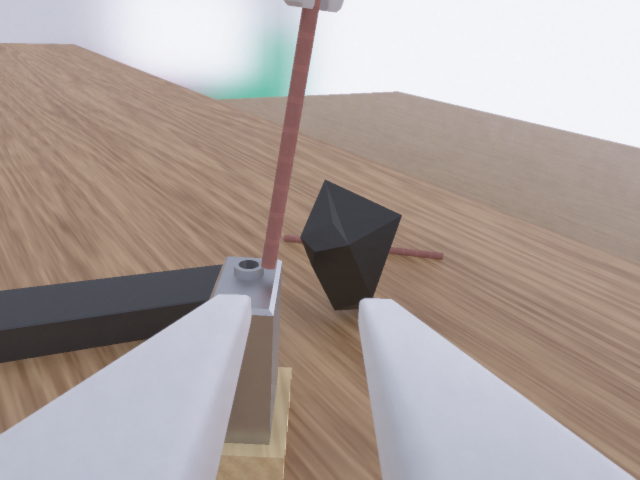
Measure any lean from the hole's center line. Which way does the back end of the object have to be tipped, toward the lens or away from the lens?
Toward the lens

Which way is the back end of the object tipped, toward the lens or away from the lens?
Away from the lens

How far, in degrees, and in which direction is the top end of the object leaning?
7° to the right

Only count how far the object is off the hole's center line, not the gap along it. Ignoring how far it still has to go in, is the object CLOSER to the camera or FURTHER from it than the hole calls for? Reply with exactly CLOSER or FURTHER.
CLOSER

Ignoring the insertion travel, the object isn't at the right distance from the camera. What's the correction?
Move it farther from the camera.

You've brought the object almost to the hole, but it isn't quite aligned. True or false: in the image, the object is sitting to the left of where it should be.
False

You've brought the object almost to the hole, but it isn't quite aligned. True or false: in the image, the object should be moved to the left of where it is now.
True

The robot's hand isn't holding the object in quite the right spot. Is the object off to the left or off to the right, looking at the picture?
It's off to the right.
